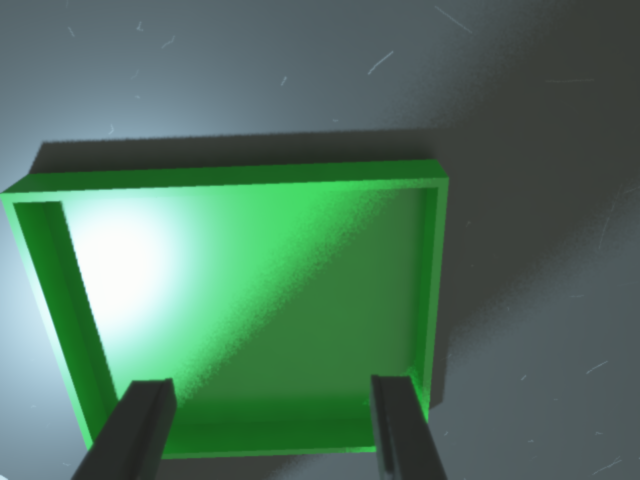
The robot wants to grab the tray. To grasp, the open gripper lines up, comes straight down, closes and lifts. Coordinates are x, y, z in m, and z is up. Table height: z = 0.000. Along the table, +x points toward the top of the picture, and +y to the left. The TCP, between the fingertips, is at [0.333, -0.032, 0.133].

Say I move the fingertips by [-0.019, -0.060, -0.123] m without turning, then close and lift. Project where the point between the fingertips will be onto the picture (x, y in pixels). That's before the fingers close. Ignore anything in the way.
[423, 226]

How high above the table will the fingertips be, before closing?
0.010 m

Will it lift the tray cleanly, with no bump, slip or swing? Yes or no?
Yes

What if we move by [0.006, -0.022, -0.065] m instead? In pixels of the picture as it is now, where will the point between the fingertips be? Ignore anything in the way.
[352, 235]

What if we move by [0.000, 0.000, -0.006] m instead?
[274, 370]

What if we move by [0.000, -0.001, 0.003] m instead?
[277, 398]

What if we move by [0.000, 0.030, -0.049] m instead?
[188, 276]
